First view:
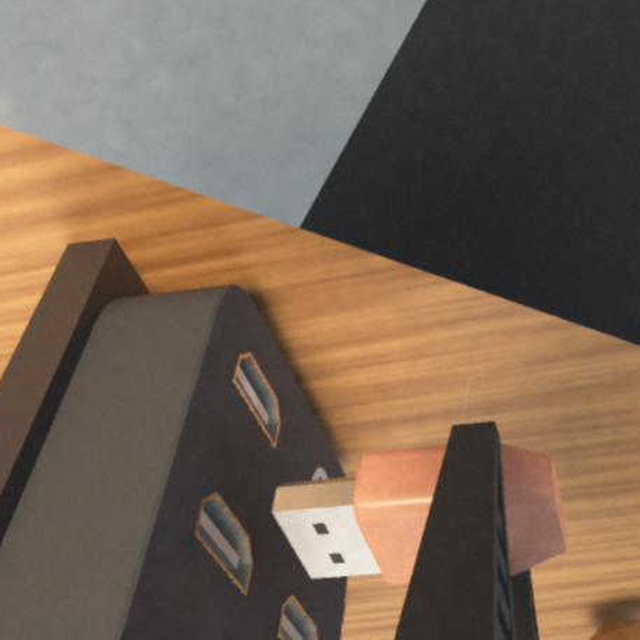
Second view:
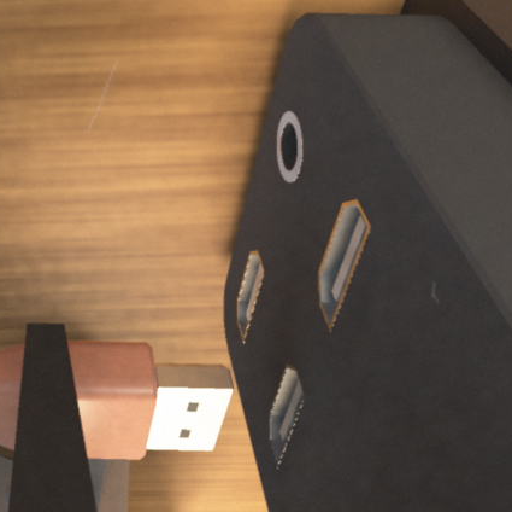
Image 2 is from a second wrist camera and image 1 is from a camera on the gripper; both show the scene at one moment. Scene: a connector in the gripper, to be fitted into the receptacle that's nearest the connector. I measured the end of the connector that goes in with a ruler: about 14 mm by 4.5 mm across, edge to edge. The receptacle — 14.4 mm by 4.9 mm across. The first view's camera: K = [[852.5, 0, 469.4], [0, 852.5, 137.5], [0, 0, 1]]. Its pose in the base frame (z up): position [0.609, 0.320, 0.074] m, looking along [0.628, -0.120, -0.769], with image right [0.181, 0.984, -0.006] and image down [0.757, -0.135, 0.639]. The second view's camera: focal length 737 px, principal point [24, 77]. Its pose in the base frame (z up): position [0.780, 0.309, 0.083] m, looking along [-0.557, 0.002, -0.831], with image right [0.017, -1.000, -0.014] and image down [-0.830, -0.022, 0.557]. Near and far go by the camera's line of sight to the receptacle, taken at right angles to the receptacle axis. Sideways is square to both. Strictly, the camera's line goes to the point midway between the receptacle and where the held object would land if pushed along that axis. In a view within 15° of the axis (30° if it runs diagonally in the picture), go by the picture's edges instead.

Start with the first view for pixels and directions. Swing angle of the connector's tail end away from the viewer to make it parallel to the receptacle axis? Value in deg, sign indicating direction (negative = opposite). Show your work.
If it were straight, the connector would be seen about 70° from end-on
It's seen about 70° from end-on
Its tail end leans 70 - 70 = 0°
Answer: 0
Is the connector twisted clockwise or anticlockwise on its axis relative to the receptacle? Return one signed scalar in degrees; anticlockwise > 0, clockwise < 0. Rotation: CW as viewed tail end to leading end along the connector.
-3
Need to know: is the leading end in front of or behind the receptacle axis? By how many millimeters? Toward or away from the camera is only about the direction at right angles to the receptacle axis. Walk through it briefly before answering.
The first view: leading end at [294, 526], receptacle at [227, 539]
The second view: leading end at [220, 403], receptacle at [284, 410]
Let g be the gap along the axis, d the offset away from the first view's camera, and s the offset downward in the first view
s ≈ -0.8 mm
In the first view it looks 7.1 mm out along the axis: 0.91 g + 0.41 d = 7.1
In the second view it looks -0.6 mm across the axis (down is positive): -0.86 d + 0.51 s = -0.6
Solving: g = 7.7 mm, d = 0.2 mm
Answer: behind, 0.2 mm
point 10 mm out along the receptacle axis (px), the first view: [314, 532]
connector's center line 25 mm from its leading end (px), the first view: [520, 507]
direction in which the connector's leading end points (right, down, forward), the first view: [-0.98, 0.14, 0.12]
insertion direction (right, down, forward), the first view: [-0.98, 0.14, 0.12]
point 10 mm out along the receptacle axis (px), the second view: [202, 408]
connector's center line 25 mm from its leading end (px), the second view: [17, 398]
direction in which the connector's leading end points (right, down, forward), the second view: [1.00, 0.02, 0.00]
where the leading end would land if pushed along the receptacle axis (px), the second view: [282, 405]
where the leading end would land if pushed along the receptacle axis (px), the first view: [228, 532]
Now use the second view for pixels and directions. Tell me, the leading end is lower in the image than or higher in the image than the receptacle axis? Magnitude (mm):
higher, 0.6 mm
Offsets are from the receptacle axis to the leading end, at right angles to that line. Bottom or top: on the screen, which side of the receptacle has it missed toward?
top
